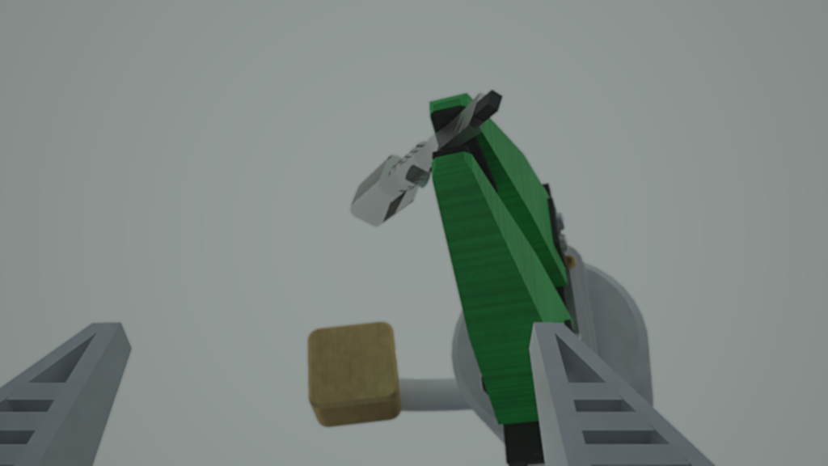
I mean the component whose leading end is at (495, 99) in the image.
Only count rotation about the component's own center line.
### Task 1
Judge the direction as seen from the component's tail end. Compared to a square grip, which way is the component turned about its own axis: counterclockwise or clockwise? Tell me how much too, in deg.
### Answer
Counterclockwise, 14 deg
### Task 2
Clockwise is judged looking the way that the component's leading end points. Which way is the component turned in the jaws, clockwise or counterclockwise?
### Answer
Counterclockwise
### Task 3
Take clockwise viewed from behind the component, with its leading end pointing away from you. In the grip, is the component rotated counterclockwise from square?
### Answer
Yes
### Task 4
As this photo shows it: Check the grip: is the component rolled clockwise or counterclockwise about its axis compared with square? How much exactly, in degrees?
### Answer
Clockwise, 14 deg
